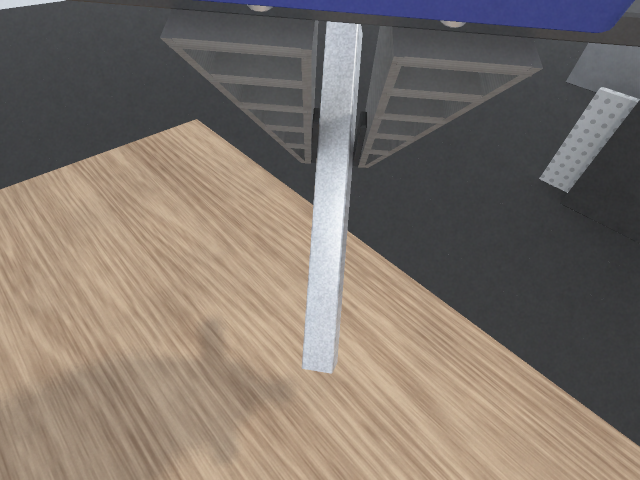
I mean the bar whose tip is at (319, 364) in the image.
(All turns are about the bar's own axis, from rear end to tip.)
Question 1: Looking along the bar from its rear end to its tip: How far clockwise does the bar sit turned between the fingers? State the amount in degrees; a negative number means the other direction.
13

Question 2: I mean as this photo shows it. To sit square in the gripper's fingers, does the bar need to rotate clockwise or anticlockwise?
anticlockwise

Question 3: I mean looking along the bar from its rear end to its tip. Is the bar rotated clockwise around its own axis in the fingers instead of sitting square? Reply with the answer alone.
yes

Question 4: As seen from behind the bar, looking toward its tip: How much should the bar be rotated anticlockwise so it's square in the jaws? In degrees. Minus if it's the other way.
13
